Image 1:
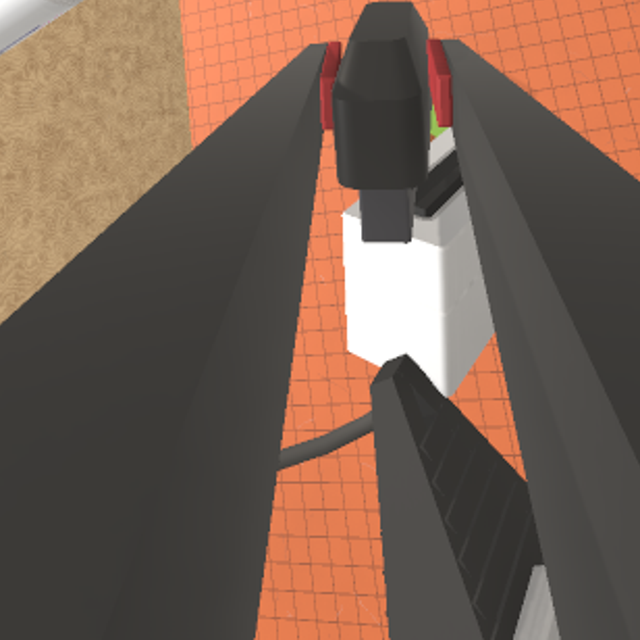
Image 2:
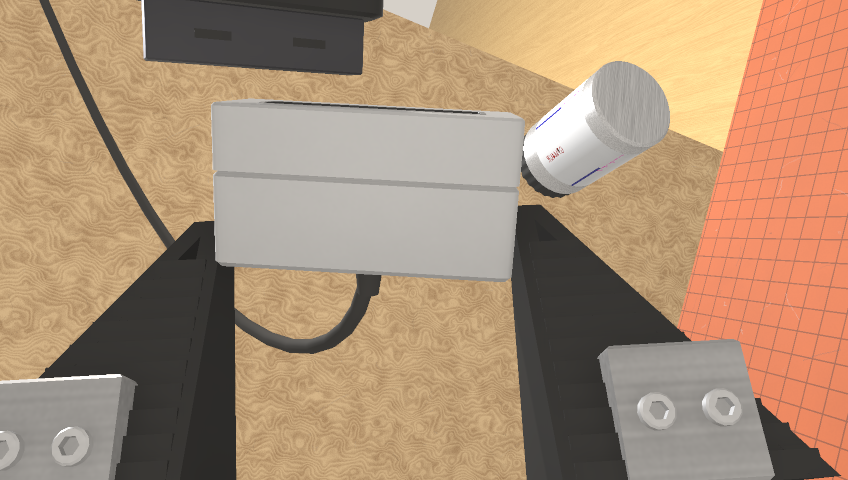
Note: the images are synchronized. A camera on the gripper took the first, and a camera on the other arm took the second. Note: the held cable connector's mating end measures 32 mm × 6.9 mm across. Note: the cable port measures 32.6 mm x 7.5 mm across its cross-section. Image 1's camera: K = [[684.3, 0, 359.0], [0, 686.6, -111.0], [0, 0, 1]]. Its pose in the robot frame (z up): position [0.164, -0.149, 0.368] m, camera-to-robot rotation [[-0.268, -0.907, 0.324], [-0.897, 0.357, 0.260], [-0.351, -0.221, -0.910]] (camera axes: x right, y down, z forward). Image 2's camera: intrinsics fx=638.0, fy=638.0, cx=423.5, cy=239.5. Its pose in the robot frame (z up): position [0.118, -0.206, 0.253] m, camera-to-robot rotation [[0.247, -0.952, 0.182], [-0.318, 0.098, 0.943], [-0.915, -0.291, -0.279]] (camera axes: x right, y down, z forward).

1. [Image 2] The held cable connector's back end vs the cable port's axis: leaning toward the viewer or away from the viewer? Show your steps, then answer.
If it were straight, the held cable connector would be seen about 90° from end-on
It's seen about 92° from end-on
Its back end leans 92 - 90 = 2° away from the viewer, so its leading end points toward the viewer
=> away

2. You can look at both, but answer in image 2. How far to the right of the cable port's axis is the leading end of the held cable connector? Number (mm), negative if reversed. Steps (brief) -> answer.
Leading end at [258, 68], cable port at [373, 107]
Gap along the axis ≈ 5.0 mm
Pushed straight in, it lands at [258, 101]
Its miss has a component of 115.6 px to the left
Scale that way ≈ 6.57 px/mm
Offset = 115.6 / 6.57 = 17.6 mm
=> -17.6

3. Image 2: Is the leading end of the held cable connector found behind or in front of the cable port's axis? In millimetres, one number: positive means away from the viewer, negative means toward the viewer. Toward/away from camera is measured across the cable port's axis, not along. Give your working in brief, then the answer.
Image 2: leading end at [258, 68], cable port at [373, 107]
Image 1: leading end at [395, 186], cable port at [454, 170]
Let g be the gap along the axis, d the offset away from image 2's camera, and s the offset to the right in image 2
s ≈ -17.6 mm
In image 2 it looks 5.1 mm out along the axis: 1.0 g + 0.05 d = 5.1
In image 1 it looks -9.5 mm across the axis (right is positive): -0.96 d + 0.29 s = -9.5
Solving: g = 4.9 mm, d = 4.6 mm
=> 4.6

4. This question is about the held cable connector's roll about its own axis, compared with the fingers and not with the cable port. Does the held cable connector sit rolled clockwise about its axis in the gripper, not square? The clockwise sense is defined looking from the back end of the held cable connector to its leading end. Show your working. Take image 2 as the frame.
Across its leading end, its midline runs from [144, 59] to [356, 75]
Square in the fingers, that would run from [145, 59] to [352, 75]
So it's rolled about 6° clockwise
=> yes

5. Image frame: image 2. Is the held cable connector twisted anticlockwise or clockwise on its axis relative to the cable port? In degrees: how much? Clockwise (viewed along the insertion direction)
anticlockwise, 28 degrees

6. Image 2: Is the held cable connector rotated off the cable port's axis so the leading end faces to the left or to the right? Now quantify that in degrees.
0 degrees

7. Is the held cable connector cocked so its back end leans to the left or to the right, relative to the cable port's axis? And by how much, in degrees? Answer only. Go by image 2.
0 degrees
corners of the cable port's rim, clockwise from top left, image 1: [388, 206], [474, 132], [509, 140], [428, 219]
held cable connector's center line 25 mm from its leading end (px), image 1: [384, 31]
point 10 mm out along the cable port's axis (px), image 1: [453, 116]
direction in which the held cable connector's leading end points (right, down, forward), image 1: [0.07, 1.00, 0.05]
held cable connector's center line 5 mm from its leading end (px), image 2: [257, 34]
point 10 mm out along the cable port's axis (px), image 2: [376, 39]
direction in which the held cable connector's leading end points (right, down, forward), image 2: [-0.05, 0.98, 0.21]
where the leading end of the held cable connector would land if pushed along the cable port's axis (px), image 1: [396, 216]

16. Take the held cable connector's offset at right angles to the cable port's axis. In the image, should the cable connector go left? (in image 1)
No

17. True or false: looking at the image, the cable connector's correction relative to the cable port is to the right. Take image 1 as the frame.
True

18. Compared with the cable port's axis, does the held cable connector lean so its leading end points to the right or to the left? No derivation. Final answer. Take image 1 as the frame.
right

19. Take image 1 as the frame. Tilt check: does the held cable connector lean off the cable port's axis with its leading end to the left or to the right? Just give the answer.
right
